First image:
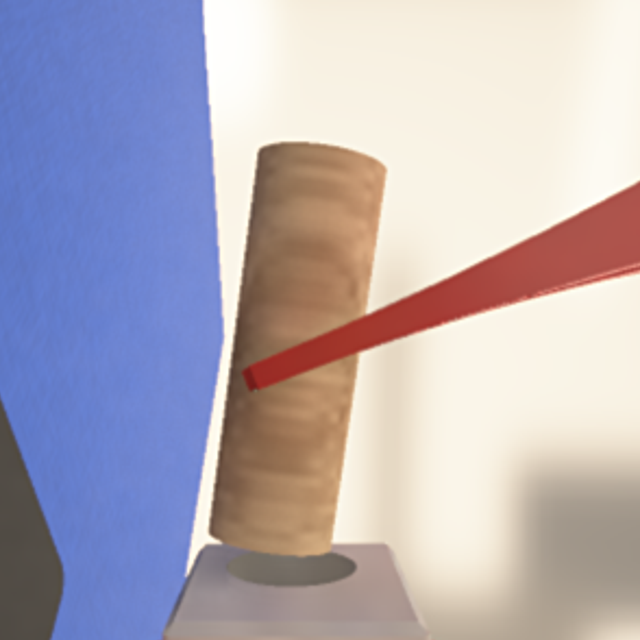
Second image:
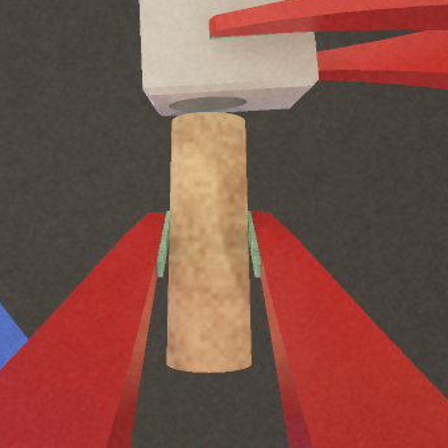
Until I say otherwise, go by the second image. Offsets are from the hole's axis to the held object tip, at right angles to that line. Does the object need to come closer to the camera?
Yes.
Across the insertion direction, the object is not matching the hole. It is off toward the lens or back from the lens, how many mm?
Back from the lens, 4.4 mm.
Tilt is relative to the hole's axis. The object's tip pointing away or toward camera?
away
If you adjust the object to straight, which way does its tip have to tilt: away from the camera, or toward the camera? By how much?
Toward the camera, 8 degrees
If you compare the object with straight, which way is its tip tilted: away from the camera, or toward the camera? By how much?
Away from the camera, 8 degrees
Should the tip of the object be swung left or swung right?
It should be swung left.
